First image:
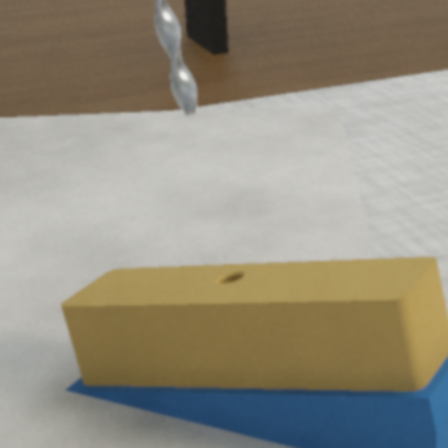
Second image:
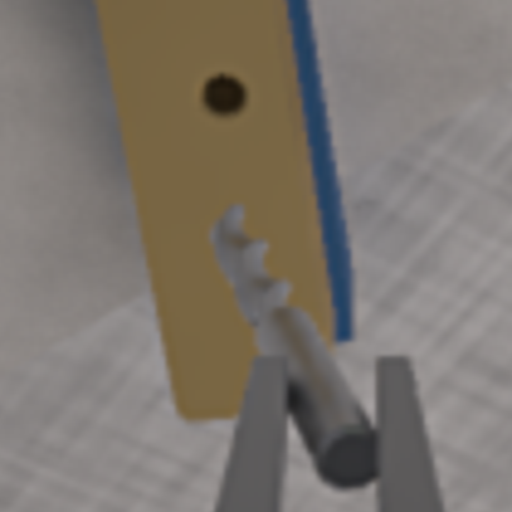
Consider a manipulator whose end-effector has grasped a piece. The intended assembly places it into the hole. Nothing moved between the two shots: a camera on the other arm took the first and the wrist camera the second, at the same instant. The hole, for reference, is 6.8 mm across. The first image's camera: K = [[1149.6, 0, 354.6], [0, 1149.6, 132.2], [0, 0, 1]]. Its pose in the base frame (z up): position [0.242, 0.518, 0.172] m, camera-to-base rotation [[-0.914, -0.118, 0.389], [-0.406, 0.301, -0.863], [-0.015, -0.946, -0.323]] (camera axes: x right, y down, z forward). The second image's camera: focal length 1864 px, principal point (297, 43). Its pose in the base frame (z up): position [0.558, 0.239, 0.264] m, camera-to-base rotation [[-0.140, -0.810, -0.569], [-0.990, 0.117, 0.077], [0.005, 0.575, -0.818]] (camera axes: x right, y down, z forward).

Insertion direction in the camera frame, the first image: [0.21, 0.95, 0.23]
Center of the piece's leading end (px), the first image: (191, 114)
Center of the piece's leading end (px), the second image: (227, 224)
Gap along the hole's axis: 46 mm
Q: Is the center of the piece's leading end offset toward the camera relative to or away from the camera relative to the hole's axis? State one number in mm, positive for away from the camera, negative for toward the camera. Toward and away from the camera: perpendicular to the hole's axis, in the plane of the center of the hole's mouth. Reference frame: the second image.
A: -3
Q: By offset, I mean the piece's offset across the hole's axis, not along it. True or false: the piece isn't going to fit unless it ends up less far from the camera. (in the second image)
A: False
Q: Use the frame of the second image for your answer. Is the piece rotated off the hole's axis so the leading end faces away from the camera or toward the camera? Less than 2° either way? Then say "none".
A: Away
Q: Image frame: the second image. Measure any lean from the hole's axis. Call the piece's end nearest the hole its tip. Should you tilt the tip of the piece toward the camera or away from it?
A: toward
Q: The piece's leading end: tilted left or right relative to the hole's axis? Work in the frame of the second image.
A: Left
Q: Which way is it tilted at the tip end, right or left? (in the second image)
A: left
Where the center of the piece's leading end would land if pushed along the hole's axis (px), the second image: (245, 81)
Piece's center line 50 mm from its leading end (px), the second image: (296, 355)
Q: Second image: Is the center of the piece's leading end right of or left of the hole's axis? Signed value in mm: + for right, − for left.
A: 3
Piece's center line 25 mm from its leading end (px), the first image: (167, 25)
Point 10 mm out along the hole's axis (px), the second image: (218, 124)
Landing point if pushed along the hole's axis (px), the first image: (230, 272)
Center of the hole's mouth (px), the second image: (223, 96)
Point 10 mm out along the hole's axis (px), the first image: (221, 243)
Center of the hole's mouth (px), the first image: (230, 277)
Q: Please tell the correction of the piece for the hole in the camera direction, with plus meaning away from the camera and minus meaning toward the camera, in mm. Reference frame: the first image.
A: -4 mm
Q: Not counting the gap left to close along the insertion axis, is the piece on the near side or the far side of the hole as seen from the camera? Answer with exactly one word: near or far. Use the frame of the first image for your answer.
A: far
